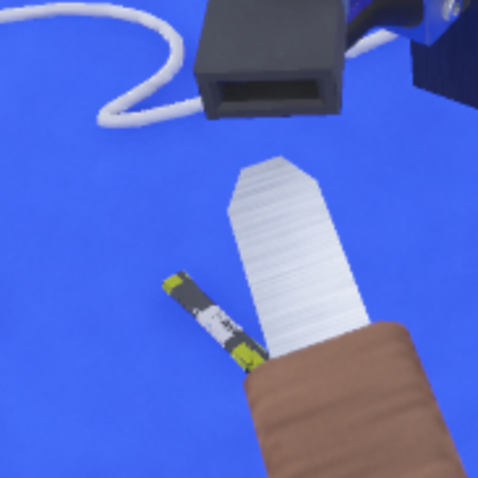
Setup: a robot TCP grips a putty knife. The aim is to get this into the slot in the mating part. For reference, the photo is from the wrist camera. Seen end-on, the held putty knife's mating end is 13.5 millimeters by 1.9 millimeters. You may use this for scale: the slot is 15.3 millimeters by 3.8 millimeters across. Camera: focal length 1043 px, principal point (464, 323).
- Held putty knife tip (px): (261, 164)
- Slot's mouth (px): (268, 94)
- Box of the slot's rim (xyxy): [216, 83, 319, 106]
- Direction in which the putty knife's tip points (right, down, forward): [-0.33, -0.74, 0.59]
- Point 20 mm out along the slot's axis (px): (255, 185)
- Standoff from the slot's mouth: 11.5 mm
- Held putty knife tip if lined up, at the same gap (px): (261, 144)
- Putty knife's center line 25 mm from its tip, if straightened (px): (244, 291)
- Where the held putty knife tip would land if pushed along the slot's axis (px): (268, 114)

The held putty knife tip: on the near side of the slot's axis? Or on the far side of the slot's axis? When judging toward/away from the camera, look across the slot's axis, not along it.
Far side

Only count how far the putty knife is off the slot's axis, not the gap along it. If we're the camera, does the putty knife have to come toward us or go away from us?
toward us

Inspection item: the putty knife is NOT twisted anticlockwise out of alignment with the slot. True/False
False

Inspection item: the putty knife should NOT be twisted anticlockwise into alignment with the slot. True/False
True

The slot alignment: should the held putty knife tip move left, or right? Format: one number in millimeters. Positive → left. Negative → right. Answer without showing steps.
+0.5

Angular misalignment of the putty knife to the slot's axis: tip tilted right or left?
Left

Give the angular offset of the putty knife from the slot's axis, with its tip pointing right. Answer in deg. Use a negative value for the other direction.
-17
